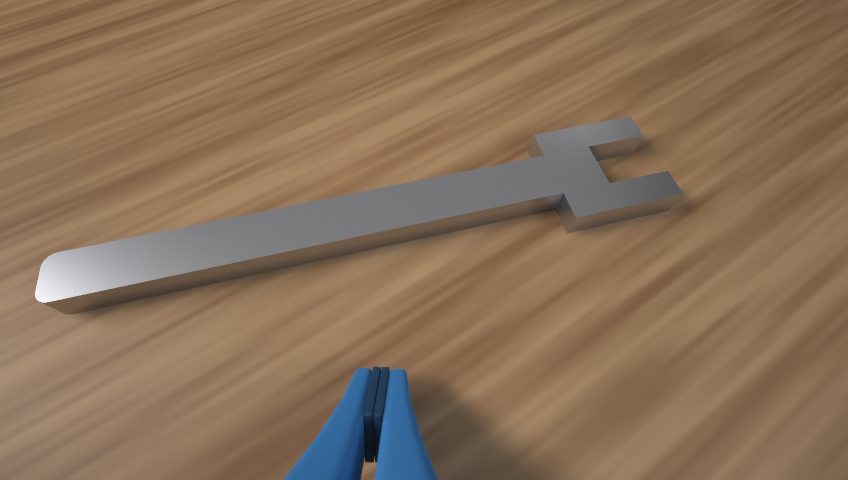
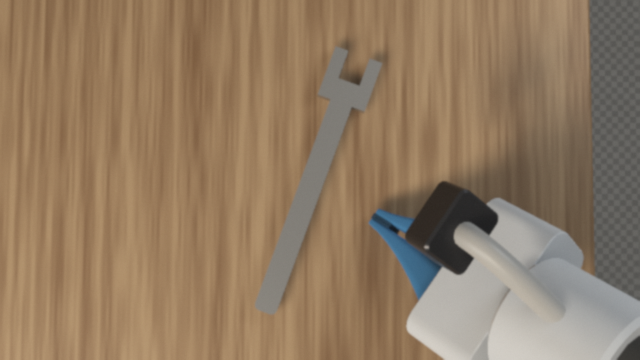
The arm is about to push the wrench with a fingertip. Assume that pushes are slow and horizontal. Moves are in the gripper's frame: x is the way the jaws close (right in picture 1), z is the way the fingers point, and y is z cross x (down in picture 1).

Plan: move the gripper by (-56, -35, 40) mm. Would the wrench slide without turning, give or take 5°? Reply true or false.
false

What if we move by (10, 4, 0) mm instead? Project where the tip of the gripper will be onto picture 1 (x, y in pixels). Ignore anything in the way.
(419, 403)
